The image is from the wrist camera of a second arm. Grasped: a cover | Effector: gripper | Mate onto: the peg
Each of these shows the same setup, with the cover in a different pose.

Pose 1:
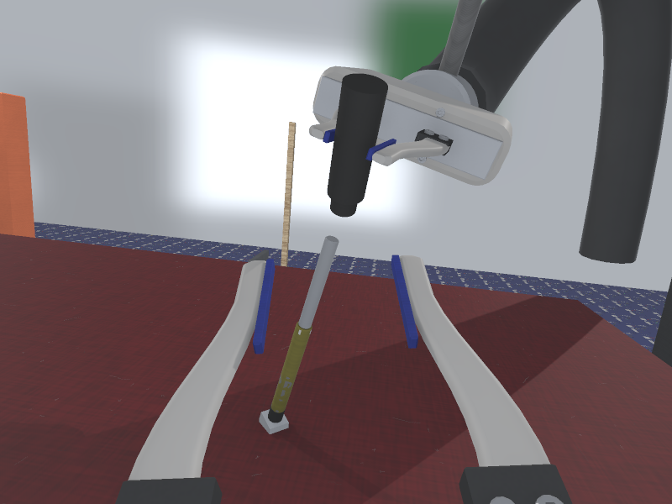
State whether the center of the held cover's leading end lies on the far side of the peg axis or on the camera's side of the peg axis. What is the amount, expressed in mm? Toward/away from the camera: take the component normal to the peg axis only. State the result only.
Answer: 3.4 mm to the far side

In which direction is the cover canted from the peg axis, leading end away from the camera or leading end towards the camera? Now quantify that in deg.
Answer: 17° away
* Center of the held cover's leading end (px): (342,208)
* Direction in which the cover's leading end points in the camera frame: [-0.13, 0.70, 0.71]

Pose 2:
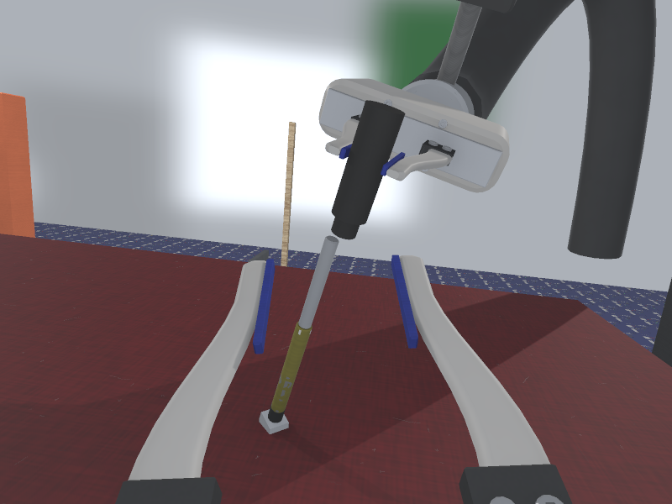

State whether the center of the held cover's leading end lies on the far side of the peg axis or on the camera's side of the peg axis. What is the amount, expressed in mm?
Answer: 1.2 mm to the far side

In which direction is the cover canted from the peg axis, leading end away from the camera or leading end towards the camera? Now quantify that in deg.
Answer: 0°
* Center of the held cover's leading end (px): (343,233)
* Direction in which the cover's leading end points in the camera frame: [-0.28, 0.84, 0.47]

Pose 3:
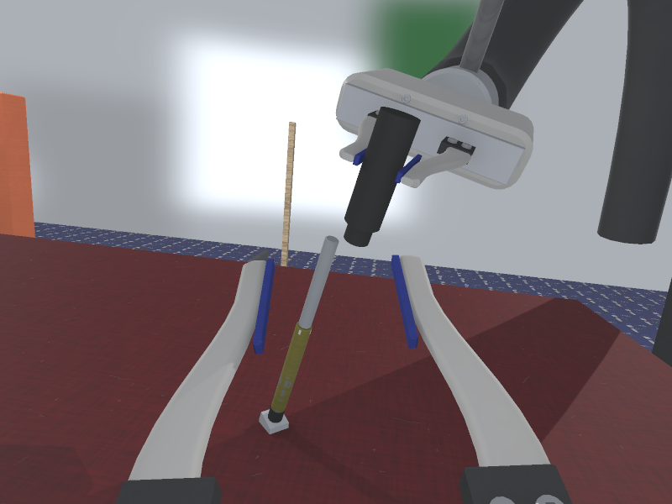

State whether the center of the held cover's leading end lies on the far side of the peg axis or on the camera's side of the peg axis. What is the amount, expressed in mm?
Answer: 1.4 mm to the camera's side

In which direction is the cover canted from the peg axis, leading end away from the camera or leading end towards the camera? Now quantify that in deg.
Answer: 0°
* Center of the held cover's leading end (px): (355,240)
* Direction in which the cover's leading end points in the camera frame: [-0.28, 0.84, 0.47]
